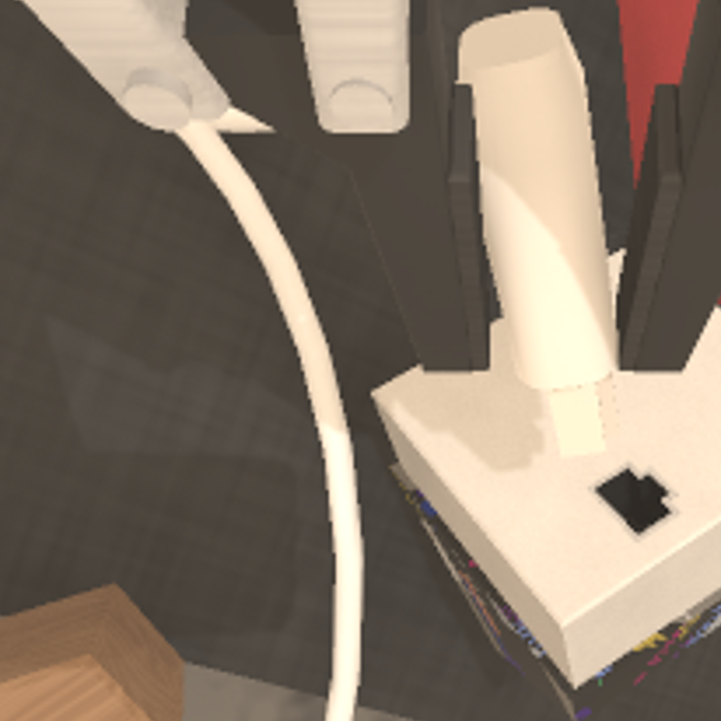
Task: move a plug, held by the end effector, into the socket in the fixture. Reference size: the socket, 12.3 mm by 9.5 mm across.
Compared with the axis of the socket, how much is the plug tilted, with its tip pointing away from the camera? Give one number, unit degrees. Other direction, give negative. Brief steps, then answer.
If it were straight, the plug would be seen about 40° from end-on
It's seen about 47° from end-on
Its rear end leans 47 - 40 = 7° further from the camera, so its tip points nearer to the camera
Answer: -7
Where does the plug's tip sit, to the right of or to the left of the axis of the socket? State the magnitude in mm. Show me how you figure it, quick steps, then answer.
Tip at (582,428), socket at (632,500)
Gap along the axis ≈ 21.3 mm
Pushed straight in, it lands at (591,509)
Its miss has a component of 41.7 px to the left
Scale that way ≈ 5.87 px/mm
Offset = 41.7 / 5.87 = 7.1 mm
Answer: left, 7.1 mm
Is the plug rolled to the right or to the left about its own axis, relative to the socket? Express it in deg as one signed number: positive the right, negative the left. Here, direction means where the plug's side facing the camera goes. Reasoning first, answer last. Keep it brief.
Across its tip, its midline runs from (553,432) to (611,424)
Matched to the socket, that would run from (558,443) to (605,414)
So it's rolled about 32° to the left
Answer: -32
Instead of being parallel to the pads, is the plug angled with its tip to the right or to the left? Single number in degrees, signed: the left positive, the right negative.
-11
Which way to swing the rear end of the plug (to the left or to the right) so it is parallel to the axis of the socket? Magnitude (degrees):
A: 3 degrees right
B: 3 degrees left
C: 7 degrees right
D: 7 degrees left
A
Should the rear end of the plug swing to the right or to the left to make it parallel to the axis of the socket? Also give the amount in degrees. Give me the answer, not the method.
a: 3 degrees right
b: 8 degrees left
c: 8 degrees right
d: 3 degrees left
a
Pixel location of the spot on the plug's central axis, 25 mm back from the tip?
(555,286)
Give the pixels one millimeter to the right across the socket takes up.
5.9
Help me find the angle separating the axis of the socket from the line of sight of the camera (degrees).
35 degrees
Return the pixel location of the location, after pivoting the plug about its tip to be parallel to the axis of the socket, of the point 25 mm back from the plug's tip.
(566,299)
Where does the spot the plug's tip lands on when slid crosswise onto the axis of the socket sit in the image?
(628,418)
